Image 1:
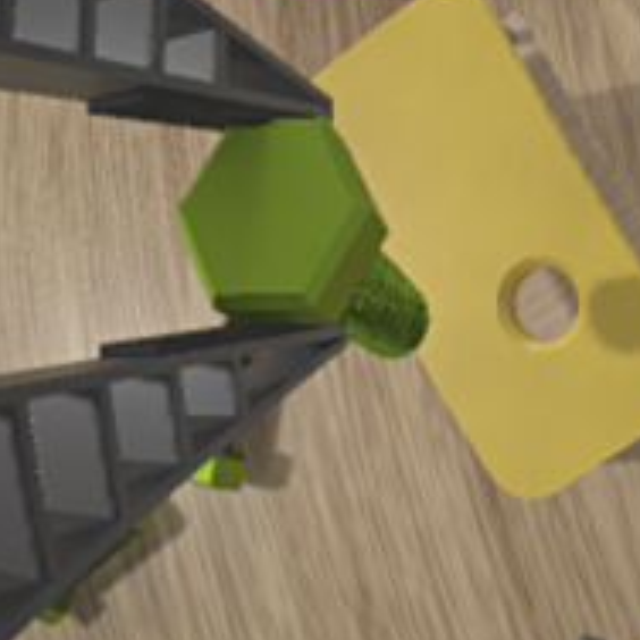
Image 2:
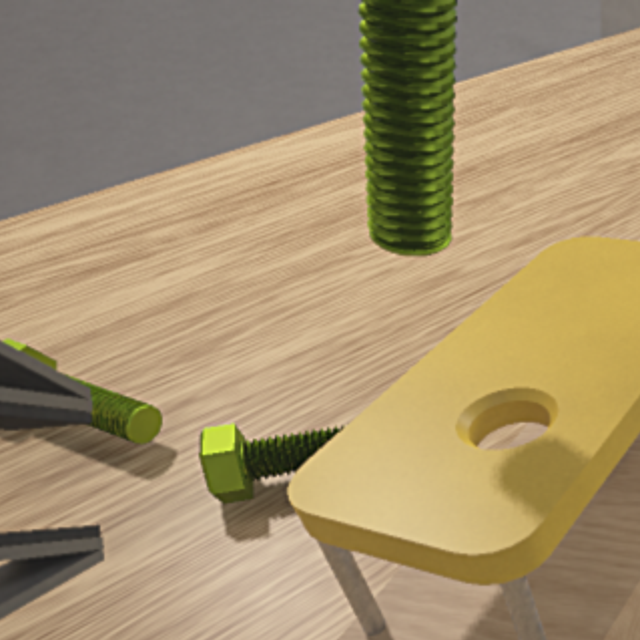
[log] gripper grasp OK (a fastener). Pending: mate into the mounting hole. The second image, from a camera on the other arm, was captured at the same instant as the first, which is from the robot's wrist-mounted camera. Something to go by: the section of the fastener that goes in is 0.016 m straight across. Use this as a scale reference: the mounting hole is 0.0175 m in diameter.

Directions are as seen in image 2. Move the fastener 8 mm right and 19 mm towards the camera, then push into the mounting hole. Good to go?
No. Tilt the fastener's rear end 15.4° left and 9.2° away from the camera, pivoting on its tip. Then make that move, and slide it straight in.
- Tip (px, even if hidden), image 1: [393, 320]
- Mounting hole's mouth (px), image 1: [540, 304]
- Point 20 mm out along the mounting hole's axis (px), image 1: [510, 305]
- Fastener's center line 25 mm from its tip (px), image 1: [359, 291]
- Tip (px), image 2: [410, 236]
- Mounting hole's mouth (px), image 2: [507, 417]
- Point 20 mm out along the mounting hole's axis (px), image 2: [483, 334]
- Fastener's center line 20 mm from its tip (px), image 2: [409, 138]
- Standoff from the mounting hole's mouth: 34 mm
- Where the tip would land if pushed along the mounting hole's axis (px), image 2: [457, 381]
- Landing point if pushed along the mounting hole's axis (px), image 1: [459, 316]

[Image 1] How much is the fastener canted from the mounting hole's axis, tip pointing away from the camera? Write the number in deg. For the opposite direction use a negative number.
13.3
